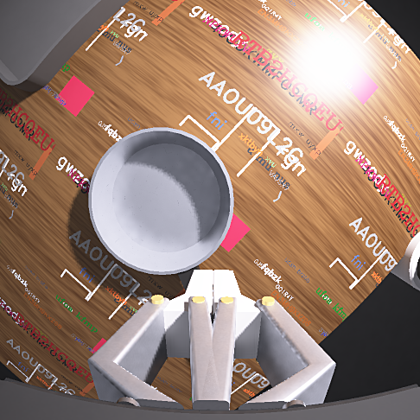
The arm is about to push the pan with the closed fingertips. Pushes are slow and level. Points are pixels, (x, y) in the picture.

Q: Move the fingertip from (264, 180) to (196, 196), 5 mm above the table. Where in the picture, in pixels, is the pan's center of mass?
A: (165, 206)

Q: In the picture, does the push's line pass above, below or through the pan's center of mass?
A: Through it

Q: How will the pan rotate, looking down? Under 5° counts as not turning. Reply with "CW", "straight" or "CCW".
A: straight
